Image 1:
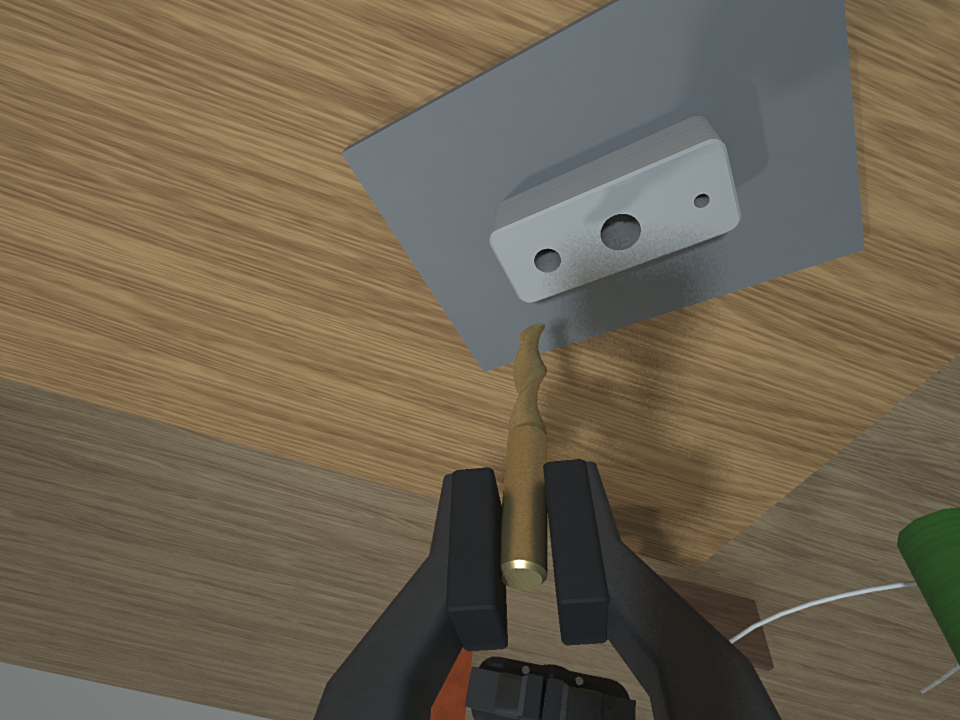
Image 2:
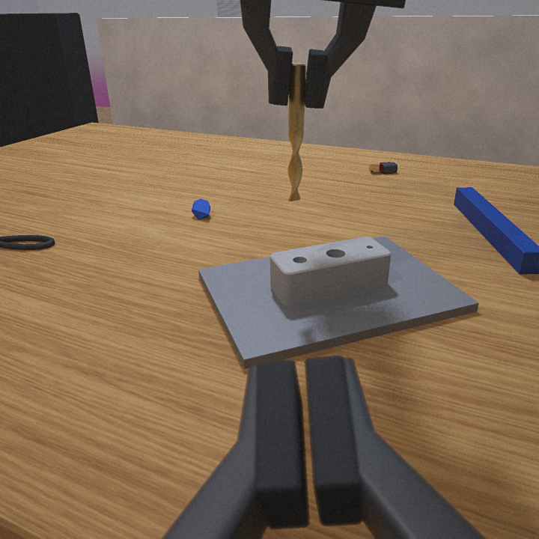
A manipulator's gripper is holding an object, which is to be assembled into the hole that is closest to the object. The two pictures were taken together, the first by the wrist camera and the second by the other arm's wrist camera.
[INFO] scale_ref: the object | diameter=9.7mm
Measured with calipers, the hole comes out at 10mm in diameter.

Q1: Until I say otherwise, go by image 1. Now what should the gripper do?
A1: Tilt the object's back end 2° away from the camera, pivoting on its leading end. Move the object 4 mm right. Then guide it straight in.
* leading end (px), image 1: [532, 331]
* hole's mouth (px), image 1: [547, 260]
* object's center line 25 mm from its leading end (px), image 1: [529, 382]
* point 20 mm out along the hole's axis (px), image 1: [546, 289]
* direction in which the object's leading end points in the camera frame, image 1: [0.09, -0.61, 0.78]
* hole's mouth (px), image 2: [299, 259]
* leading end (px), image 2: [294, 199]
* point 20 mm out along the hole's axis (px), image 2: [300, 233]
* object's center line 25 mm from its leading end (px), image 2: [295, 162]
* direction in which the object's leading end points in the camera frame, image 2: [0.00, 0.90, 0.43]
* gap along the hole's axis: 45 mm
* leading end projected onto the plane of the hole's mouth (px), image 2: [293, 259]
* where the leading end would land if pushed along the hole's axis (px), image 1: [536, 260]
